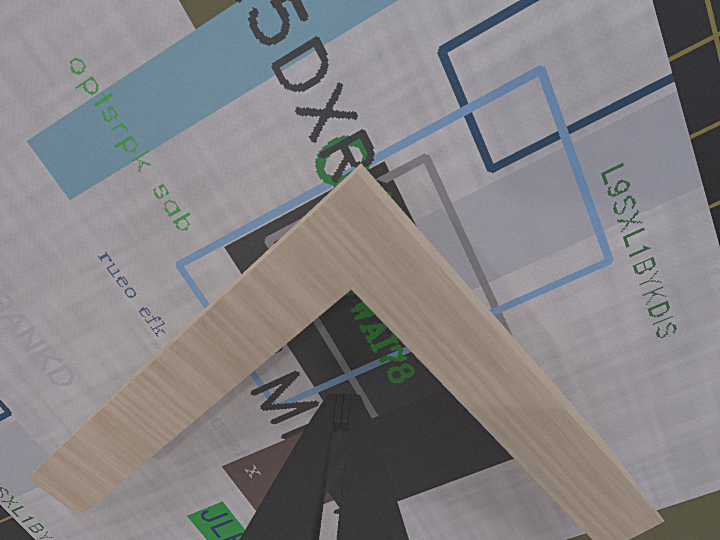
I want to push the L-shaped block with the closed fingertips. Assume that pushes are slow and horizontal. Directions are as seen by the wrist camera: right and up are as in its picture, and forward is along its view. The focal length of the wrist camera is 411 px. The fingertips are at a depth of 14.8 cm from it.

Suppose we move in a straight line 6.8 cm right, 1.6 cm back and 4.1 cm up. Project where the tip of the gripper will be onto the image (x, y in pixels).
(553, 287)

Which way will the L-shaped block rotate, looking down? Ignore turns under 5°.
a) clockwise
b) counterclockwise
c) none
b

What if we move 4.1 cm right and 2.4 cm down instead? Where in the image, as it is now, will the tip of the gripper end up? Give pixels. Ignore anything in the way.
(457, 465)
